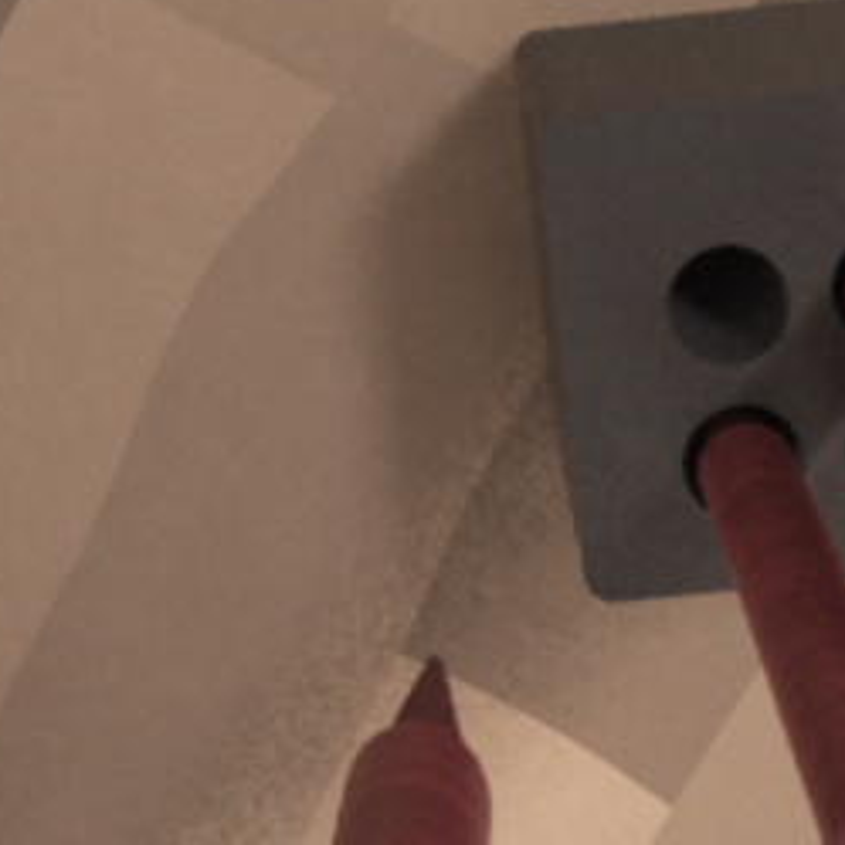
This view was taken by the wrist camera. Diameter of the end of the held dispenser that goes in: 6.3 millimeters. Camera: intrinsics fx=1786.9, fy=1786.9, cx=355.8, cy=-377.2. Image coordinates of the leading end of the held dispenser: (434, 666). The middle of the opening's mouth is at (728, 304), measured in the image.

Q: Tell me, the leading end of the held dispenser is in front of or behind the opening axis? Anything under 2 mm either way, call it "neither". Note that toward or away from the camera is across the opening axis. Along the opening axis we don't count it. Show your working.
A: Tip at (434, 666), opening at (728, 304)
Gap along the axis ≈ 32.4 mm
Pushed straight in, it lands at (421, 419)
Its miss has a component of 43.2 px away from the viewer
Scale that way ≈ 11.46 px/mm
Offset = 43.2 / 11.46 = 3.8 mm
Answer: behind

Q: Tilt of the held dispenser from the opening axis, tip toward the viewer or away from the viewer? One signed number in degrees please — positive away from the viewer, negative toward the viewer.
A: 17

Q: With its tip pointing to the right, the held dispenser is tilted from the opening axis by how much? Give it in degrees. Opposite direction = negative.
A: 1

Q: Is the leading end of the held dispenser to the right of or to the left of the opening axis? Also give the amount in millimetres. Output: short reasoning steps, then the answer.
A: Tip at (434, 666), opening at (728, 304)
Gap along the axis ≈ 32.4 mm
Pushed straight in, it lands at (421, 419)
Its miss has a component of 325.6 px to the left
Scale that way ≈ 11.8 px/mm
Offset = 325.6 / 11.8 = 27.6 mm
Answer: 27.6 mm left
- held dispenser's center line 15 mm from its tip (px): (423, 753)
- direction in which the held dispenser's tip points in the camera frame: [0.09, 0.22, 0.97]
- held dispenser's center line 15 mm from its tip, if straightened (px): (444, 832)
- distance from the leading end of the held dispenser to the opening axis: 27.8 mm
